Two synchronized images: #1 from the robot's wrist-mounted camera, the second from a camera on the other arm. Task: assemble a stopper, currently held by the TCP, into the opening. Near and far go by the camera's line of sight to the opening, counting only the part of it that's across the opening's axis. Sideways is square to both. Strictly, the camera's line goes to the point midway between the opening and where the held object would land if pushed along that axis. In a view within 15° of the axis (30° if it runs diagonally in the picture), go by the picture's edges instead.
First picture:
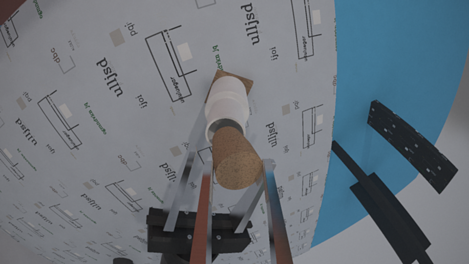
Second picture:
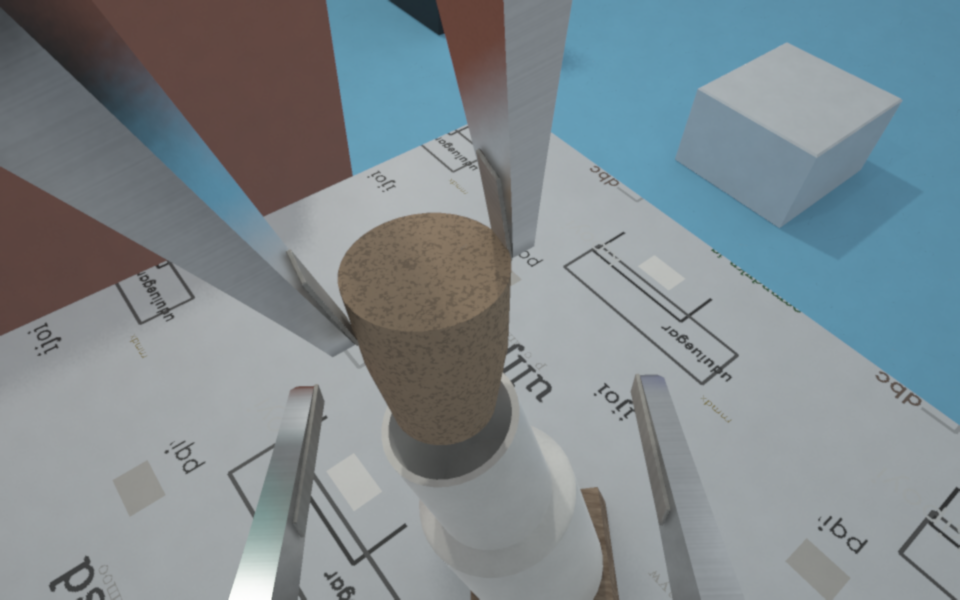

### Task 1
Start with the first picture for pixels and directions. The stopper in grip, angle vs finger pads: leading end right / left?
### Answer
Left
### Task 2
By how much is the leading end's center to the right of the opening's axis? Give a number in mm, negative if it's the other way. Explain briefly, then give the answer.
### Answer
Leading end at [226, 139], opening at [225, 134]
Gap along the axis ≈ 7.9 mm
Pushed straight in, it lands at [226, 134]
Its miss has a component of 1.5 px right
Scale that way ≈ 1.12 px/mm
Offset = 1.5 / 1.12 = 1.3 mm
Final answer: 1.3
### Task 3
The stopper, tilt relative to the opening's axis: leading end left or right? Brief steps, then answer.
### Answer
Leading end at [226, 139]
30 mm back along its center line: [235, 160]
If it were straight, that would be at [225, 160]
The difference has a component of 9.3 px right
At about 1.35 px/mm, that's 9.3 / 1.35 = 6.9 mm
Its rear end leans asin(6.9 / 30) = 13° that way, so its leading end points left
Final answer: Left
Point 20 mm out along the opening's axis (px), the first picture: [224, 147]
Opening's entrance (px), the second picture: [449, 418]
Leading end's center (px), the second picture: [444, 400]
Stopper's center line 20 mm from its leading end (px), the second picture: [436, 346]
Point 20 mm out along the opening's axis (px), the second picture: [423, 376]
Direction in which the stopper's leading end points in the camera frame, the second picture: [0.05, 0.70, 0.71]
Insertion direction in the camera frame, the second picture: [0.26, 0.61, 0.74]
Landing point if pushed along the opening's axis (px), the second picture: [453, 415]
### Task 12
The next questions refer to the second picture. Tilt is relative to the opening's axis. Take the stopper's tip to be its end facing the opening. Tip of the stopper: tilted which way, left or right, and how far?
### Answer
13° to the left
